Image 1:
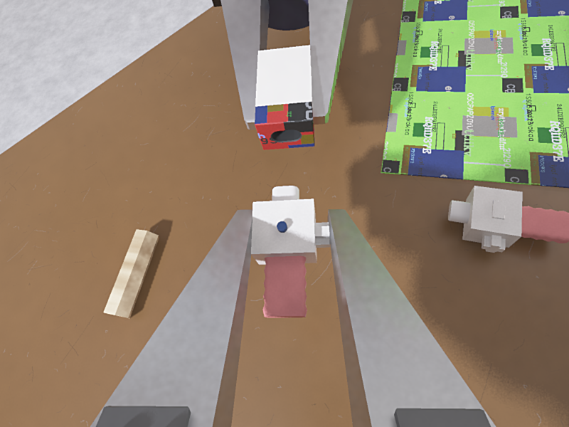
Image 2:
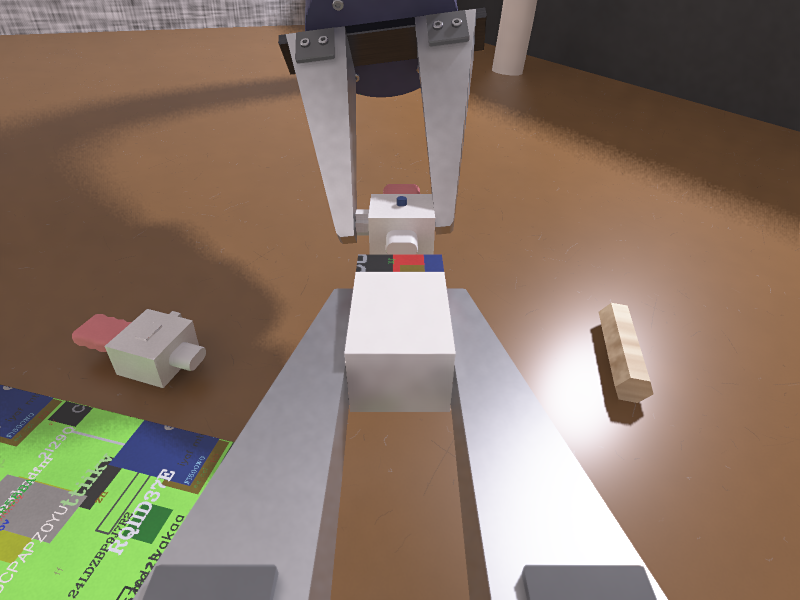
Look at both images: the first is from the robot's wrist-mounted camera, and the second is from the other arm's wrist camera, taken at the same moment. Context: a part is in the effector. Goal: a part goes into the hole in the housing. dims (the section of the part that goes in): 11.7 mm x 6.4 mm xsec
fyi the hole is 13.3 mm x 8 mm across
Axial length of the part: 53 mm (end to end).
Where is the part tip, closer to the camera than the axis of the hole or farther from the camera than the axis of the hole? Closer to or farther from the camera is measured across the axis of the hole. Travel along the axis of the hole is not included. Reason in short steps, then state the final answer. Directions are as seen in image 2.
Image 2: leading end at (401,249), hole at (399,281)
Image 1: leading end at (285,189), hole at (286,136)
Let g be the gap along the axis, d the offset away from image 2's camera, and s the offset to the right in image 2
s ≈ 0.6 mm
In image 2 it looks 11.2 mm out along the axis: 0.56 g - 0.83 d = 11.2
In image 1 it looks 22.5 mm out along the axis: 0.81 g + 0.58 d + 0.08 s = 22.5
Solving: g = 25.2 mm, d = 3.5 mm
So: Farther

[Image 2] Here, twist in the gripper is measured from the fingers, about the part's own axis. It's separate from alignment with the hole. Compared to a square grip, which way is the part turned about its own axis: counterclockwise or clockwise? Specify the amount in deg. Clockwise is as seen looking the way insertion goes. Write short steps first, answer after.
Across its leading end, its midline runs from (386,249) to (416,249)
Square in the fingers, that would run from (386,251) to (416,248)
So it's rolled about 7° counterclockwise
So: 7° counterclockwise
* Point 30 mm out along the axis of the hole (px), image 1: (285,195)
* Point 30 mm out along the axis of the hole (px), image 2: (399,234)
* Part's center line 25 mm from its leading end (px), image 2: (401,218)
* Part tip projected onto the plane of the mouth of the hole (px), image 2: (401,290)
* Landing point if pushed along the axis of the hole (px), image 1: (285,140)
